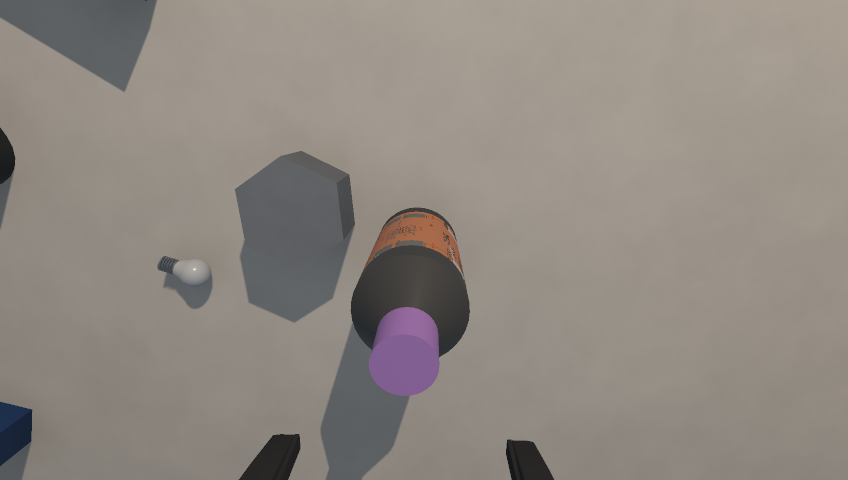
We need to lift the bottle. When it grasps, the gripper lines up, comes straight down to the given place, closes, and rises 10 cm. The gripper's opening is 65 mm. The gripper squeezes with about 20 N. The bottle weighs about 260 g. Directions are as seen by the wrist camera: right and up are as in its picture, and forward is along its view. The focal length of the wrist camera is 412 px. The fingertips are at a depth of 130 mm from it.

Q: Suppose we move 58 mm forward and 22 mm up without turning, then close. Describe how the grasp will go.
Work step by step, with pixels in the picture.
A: Open fingertips: [337, 330] and [480, 333]
Their height above the table: 135 mm
Way in: clear.
The fingers overlap it by 25 mm from their tips.
Width at the pads: 27 mm
Once gripped, the pads press on it head-on.
Weight: about 260 g
Center of mass: [413, 277], 1 mm horizontally from the middle of where it's gripped
The pads can hold that.
Answer: It's held firmly, and lifts cleanly.

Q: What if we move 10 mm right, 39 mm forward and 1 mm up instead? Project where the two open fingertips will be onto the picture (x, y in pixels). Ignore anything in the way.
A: [353, 390] and [511, 394]

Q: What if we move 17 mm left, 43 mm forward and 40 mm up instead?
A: [289, 295] and [444, 299]

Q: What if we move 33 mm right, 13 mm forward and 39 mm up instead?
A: [407, 309] and [595, 313]

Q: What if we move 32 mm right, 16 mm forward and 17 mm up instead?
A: [404, 370] and [588, 375]
